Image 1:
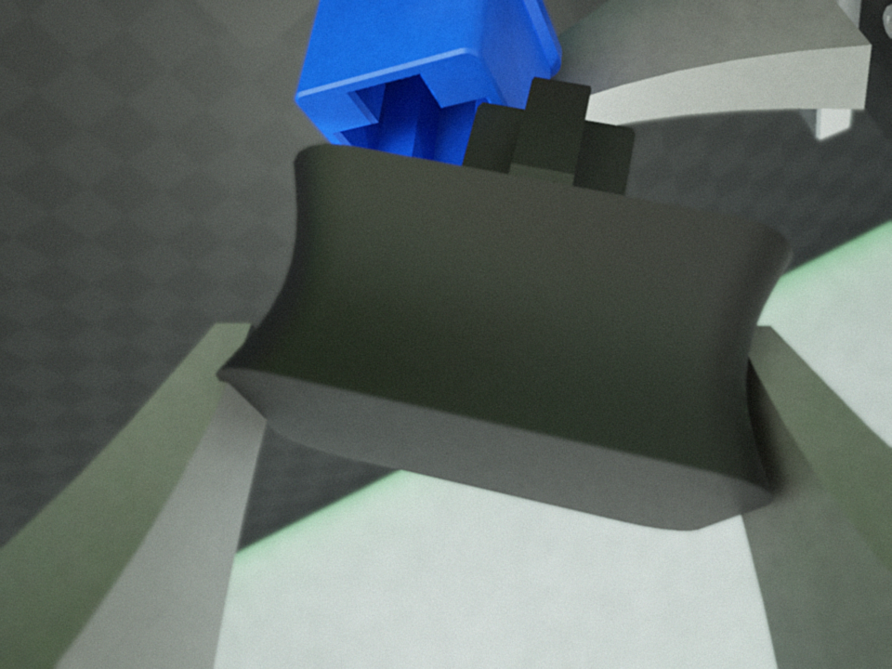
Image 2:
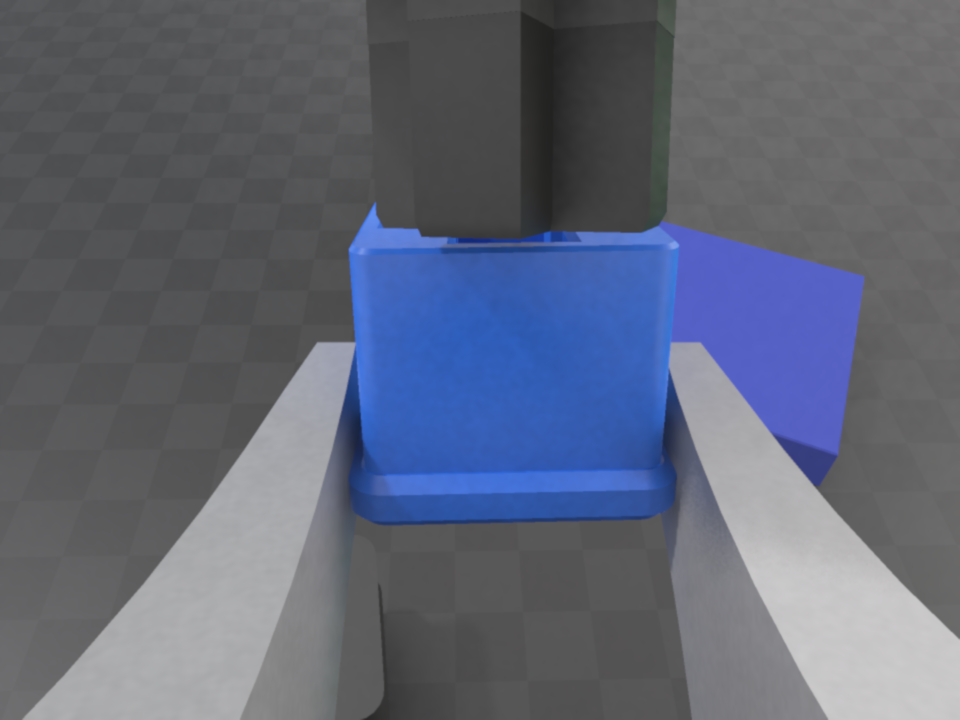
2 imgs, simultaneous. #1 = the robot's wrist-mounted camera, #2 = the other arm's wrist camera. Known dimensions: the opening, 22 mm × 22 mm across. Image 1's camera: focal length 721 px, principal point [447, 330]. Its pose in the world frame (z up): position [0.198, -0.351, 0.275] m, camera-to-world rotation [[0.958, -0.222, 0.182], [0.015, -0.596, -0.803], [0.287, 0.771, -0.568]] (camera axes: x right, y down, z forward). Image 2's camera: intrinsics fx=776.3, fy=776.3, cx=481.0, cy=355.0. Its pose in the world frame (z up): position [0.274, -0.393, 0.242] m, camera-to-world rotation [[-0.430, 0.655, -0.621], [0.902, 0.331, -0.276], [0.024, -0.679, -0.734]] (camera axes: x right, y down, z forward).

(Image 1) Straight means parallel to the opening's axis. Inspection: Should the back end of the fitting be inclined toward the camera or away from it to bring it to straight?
The back end should be inclined 3° toward the camera.
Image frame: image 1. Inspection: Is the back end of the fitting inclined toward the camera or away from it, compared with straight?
The back end is inclined 3° away from the camera.
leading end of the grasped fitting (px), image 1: [554, 131]
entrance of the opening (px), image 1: [424, 141]
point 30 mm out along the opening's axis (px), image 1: [393, 340]
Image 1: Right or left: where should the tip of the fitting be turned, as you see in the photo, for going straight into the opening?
left
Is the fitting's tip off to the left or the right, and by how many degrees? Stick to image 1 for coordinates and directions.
The right, 7°
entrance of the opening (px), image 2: [506, 214]
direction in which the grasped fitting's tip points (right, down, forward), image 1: [0.23, -0.91, 0.35]
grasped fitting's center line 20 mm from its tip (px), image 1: [522, 271]
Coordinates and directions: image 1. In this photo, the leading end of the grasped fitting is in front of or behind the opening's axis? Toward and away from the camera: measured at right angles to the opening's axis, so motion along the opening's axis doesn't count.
in front
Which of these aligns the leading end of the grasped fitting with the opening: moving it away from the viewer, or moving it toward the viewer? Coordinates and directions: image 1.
away
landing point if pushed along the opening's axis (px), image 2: [519, 264]
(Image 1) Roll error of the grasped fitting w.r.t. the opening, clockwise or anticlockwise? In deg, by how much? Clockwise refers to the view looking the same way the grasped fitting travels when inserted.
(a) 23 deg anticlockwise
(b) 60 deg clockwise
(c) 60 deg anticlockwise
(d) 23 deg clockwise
d
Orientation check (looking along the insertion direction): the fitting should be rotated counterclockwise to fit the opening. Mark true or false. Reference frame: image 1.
True
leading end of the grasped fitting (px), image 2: [520, 227]
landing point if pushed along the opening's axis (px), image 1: [555, 114]
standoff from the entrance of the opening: 2.7 mm
